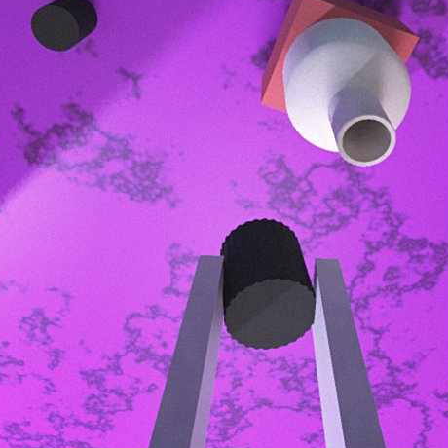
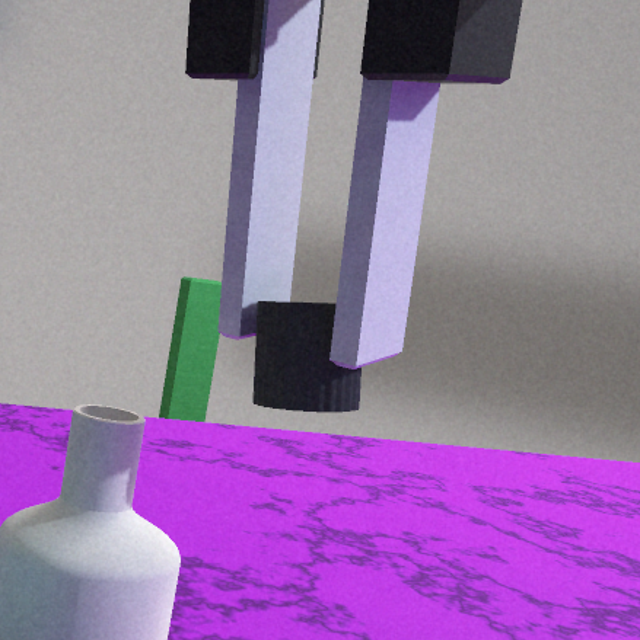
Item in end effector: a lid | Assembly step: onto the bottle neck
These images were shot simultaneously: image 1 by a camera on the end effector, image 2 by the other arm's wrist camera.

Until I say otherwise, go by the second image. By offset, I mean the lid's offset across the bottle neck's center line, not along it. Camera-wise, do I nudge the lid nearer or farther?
nearer
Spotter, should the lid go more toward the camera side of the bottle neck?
Yes
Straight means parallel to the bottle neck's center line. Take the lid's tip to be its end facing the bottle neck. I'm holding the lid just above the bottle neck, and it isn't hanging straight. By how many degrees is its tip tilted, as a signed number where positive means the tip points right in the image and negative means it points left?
7°
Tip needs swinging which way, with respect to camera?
Away from the camera.
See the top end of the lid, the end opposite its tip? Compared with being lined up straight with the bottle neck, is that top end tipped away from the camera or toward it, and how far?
Away from the camera, 4 degrees.
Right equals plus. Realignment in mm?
-38.6 mm
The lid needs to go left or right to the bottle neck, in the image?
Left
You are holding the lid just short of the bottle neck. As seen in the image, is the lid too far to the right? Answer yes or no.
Yes
